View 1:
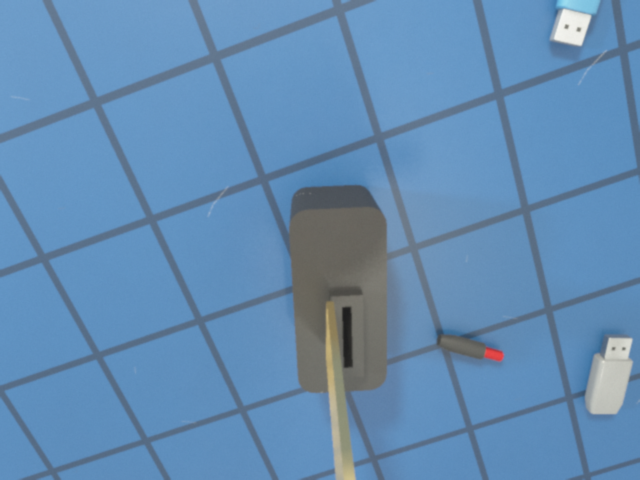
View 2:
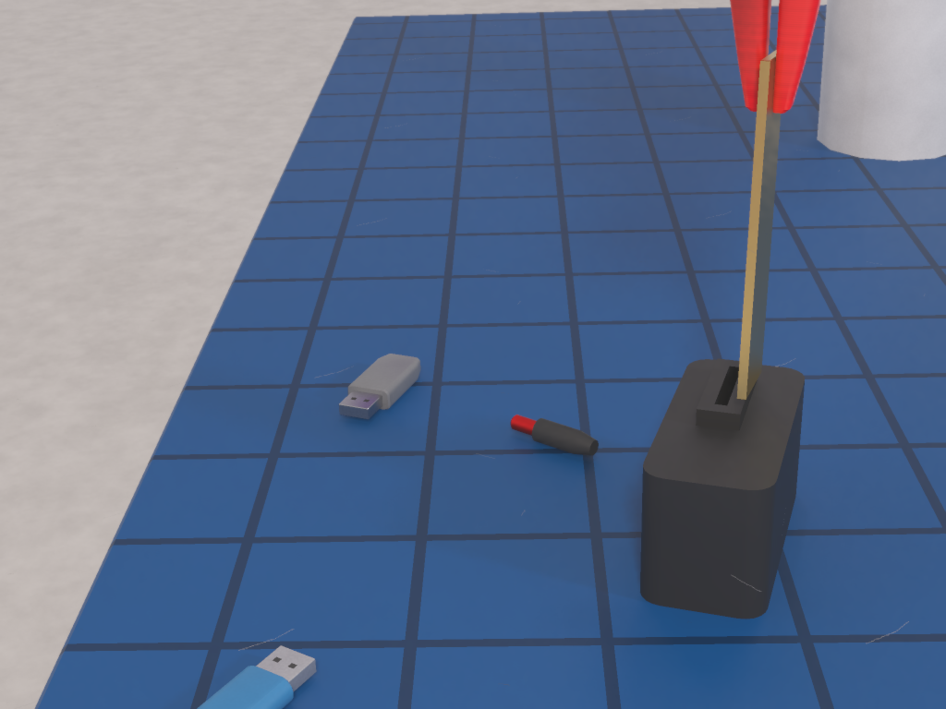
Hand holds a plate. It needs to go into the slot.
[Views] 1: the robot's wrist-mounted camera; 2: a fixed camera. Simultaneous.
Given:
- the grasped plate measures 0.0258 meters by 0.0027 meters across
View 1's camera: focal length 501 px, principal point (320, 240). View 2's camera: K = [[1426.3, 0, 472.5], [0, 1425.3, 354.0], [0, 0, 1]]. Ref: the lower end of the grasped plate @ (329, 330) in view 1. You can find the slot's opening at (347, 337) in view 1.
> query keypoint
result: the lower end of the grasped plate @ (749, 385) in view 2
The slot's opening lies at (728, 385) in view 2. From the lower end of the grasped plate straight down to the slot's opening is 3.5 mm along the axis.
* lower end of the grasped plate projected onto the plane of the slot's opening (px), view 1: (329, 326)
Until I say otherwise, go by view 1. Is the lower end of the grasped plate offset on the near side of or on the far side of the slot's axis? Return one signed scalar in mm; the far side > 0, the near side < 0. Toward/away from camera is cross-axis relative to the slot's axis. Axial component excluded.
-6.2
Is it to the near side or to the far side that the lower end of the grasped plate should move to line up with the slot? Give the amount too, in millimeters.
6.2 mm to the far side
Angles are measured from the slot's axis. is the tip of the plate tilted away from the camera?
no
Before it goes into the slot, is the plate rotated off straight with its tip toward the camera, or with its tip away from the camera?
It's rotated with its tip toward the camera.
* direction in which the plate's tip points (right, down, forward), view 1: [-0.04, -0.41, 0.91]
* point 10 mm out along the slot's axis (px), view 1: (349, 350)
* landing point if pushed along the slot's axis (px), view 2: (748, 396)
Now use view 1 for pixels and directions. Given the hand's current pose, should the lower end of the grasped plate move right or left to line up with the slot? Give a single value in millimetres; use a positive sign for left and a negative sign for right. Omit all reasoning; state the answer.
-6.4
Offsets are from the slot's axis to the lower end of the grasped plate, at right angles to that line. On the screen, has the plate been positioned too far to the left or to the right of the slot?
It has been positioned too far to the left.
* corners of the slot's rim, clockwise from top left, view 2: (729, 366), (741, 367), (727, 405), (714, 404)
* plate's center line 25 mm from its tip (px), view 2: (755, 304)
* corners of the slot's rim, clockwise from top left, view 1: (341, 306), (351, 306), (352, 367), (343, 368)
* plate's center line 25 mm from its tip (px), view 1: (333, 372)
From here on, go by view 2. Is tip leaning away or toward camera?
toward
